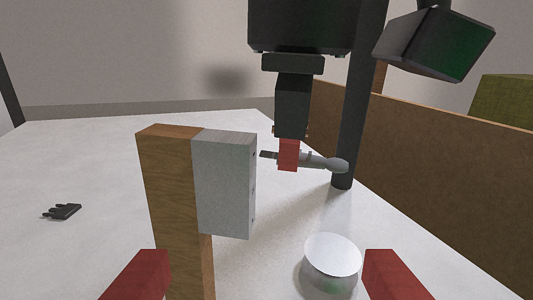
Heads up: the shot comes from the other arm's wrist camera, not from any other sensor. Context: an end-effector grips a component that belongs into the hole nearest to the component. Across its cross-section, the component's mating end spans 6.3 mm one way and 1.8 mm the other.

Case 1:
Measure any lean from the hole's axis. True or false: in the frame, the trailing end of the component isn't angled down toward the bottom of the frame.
False
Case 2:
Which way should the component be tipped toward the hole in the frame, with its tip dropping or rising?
dropping
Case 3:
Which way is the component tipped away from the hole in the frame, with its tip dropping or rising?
rising
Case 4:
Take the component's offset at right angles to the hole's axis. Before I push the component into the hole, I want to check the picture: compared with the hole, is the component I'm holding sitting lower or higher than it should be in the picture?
higher
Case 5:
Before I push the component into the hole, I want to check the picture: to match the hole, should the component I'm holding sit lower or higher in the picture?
lower
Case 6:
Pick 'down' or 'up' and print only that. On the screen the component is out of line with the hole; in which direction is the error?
up
